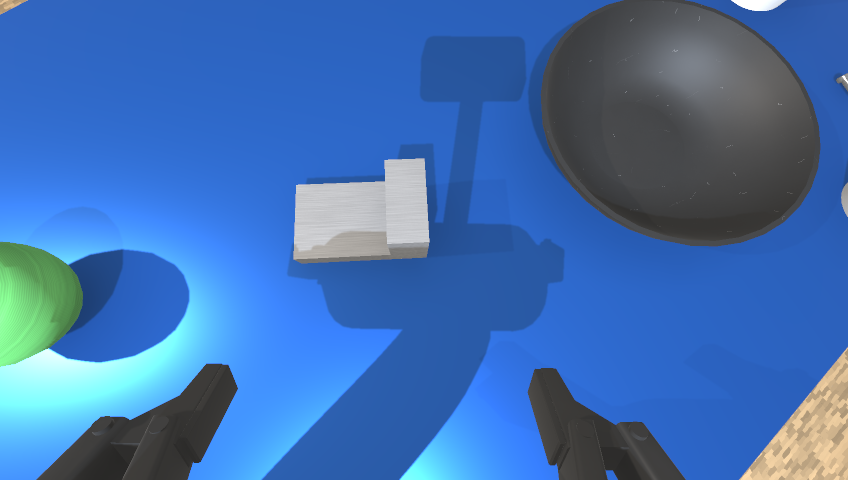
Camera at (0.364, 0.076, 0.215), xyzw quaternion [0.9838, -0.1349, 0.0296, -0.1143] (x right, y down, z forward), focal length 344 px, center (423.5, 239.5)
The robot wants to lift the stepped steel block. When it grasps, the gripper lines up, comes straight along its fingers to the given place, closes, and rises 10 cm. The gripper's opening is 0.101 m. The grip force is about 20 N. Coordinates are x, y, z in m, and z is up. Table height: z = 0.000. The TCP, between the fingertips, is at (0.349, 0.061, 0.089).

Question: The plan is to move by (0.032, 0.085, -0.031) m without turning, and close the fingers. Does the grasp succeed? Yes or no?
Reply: No
